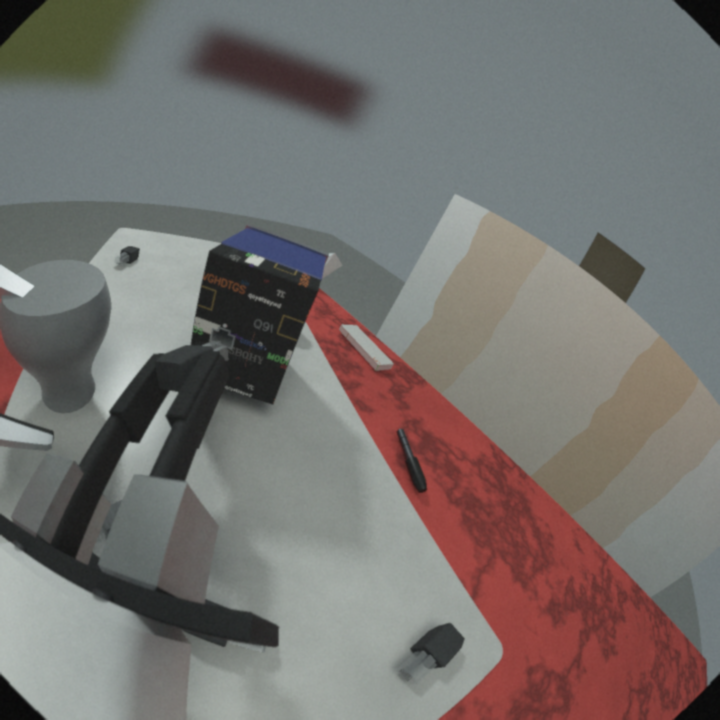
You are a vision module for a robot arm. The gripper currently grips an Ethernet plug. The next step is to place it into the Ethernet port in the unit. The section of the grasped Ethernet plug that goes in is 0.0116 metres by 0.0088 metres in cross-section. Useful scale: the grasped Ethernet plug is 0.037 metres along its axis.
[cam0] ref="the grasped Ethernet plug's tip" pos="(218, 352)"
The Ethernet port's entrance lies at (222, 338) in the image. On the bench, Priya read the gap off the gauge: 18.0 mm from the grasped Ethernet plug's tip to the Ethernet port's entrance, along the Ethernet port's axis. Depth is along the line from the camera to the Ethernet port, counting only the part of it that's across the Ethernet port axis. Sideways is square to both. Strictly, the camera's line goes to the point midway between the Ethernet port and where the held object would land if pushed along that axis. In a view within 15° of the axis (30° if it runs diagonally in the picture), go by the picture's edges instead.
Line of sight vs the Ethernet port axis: 36°
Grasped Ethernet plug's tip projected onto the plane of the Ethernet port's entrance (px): (229, 334)
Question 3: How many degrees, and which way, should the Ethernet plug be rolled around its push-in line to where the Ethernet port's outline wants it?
24° clockwise.
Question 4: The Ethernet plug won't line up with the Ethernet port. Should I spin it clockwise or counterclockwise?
Spin it 24° clockwise.
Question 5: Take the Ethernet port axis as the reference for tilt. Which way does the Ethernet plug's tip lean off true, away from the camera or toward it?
Away
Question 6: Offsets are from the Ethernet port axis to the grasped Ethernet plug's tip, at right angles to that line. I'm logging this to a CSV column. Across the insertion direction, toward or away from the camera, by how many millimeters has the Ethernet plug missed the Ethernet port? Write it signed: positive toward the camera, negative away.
5.0
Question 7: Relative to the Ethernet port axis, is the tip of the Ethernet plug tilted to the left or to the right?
Right
